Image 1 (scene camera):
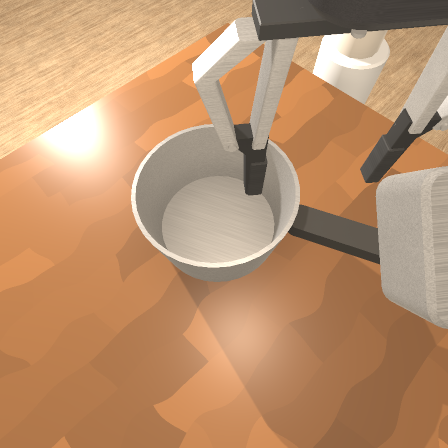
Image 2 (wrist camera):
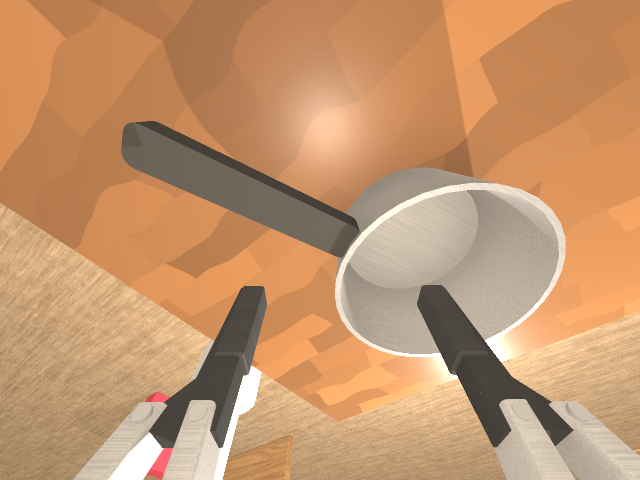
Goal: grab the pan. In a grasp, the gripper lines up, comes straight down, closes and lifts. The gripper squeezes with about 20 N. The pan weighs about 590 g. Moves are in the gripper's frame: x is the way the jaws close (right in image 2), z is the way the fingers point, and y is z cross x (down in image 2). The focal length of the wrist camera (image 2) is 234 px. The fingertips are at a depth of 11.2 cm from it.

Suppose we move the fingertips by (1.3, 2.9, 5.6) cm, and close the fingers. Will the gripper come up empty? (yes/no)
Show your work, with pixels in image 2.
Open fingertips: (303, 271) and (401, 271)
Their height above the table: 4.1 cm
Way in: clear.
The fingers overlap it by 2.8 cm from their tips.
Width at the pads: 0.6 cm
Once gripped, the pads press on it about 5° from head-on.
Weight: about 590 g
Center of mass: (411, 250), 5.9 cm horizontally from the middle of where it's gripped
The pads can hold that.
Answer: no
